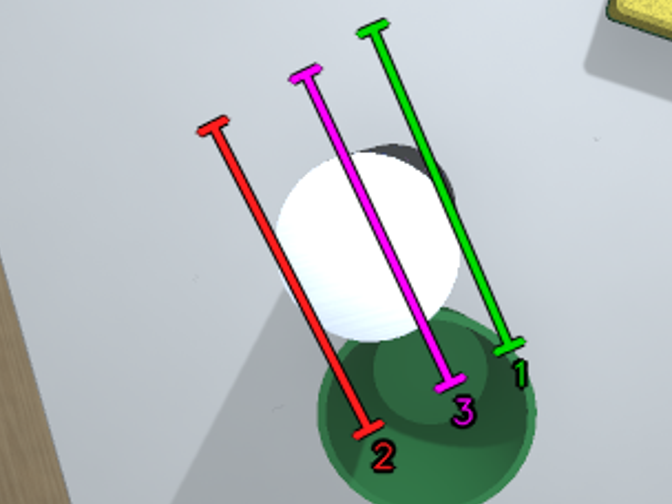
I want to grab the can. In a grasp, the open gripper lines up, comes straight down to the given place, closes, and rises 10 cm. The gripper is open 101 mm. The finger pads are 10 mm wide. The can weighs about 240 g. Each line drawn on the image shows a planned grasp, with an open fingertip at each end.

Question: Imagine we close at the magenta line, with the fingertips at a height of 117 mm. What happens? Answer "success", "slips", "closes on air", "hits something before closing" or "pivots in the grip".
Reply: success
